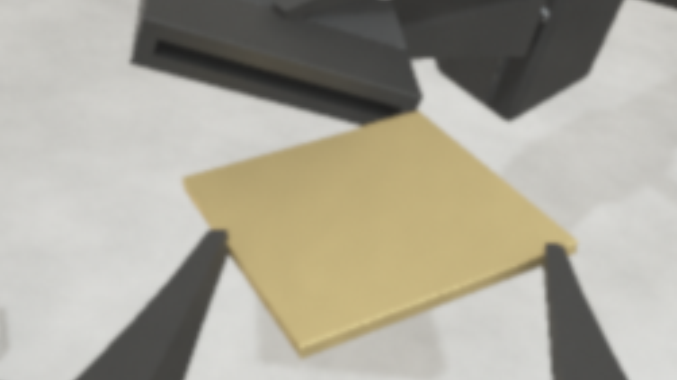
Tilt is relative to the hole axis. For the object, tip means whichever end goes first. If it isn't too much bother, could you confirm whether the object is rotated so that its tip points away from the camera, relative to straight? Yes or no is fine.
Yes
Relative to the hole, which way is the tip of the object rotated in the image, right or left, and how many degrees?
Left, 21 degrees
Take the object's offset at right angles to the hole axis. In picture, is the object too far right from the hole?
Yes
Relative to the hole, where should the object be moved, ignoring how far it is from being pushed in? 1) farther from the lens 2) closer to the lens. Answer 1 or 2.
2
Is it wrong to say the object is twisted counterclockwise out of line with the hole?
No
